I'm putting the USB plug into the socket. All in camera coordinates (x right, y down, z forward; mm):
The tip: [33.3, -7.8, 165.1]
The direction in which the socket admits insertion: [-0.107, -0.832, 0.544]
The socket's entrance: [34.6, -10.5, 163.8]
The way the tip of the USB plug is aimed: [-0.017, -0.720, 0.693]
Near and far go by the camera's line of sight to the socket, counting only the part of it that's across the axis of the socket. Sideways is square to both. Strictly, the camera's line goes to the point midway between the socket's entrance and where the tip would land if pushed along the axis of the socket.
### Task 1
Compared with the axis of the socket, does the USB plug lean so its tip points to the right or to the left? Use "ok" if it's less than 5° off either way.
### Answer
ok
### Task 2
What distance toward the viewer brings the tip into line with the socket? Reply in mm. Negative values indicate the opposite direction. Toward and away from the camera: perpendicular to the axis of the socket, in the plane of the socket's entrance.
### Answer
+1.9
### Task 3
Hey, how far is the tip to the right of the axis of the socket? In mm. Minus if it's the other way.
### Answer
-2.2
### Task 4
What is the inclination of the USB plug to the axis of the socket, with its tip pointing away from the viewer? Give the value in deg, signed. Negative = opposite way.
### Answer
+11.8
